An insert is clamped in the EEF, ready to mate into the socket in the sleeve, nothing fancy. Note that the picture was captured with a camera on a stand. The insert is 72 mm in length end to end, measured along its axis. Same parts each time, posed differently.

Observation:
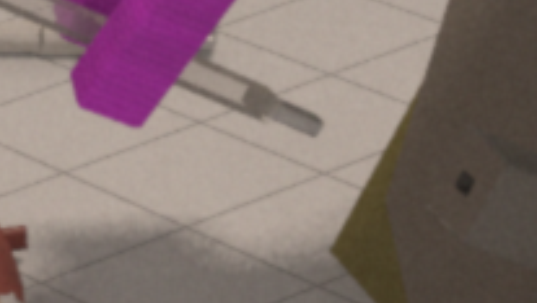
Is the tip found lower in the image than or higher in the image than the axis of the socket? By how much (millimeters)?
0 mm
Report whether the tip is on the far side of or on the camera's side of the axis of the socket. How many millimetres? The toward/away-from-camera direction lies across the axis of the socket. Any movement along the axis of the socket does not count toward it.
2 mm to the camera's side
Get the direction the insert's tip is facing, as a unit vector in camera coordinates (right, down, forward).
[0.90, 0.37, 0.24]

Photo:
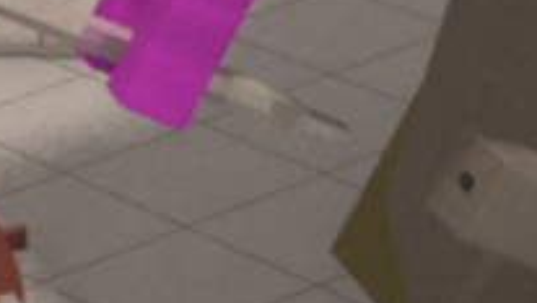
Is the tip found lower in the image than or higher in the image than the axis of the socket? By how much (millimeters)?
0 mm
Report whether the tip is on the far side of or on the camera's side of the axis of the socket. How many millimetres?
0 mm
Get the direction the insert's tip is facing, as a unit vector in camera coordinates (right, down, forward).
[0.90, 0.34, 0.26]
